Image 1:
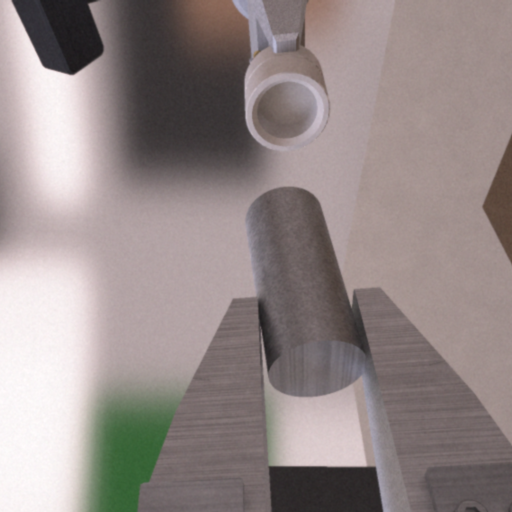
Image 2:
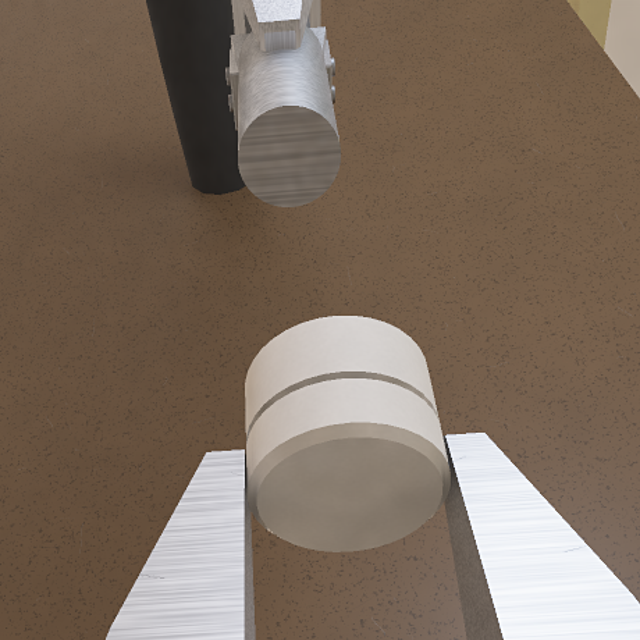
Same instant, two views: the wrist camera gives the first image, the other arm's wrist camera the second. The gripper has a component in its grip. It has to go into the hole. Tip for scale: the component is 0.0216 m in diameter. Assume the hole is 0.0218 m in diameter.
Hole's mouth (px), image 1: (287, 114)
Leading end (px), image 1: (283, 218)
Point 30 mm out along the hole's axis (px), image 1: (294, 163)
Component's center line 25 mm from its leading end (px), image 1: (298, 283)
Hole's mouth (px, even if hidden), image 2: (336, 386)
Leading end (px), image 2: (289, 158)
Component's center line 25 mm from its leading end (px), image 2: (285, 109)
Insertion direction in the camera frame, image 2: [0.03, 0.79, -0.61]
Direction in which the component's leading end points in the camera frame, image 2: [0.02, 0.74, -0.67]
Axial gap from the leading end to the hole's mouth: 62.5 mm
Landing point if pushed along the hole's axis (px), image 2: (307, 364)
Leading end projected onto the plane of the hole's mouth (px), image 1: (272, 103)
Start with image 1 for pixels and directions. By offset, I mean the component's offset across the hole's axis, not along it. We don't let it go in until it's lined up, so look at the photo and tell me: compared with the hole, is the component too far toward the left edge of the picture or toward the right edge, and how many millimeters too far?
Toward the left edge, 5.0 mm
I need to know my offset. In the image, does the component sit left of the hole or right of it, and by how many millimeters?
Left of it, 5.0 mm
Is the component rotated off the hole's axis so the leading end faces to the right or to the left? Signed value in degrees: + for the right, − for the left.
-5
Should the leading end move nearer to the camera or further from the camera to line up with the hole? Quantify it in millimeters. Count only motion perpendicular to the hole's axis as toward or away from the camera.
4.9 mm further
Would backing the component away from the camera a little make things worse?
No
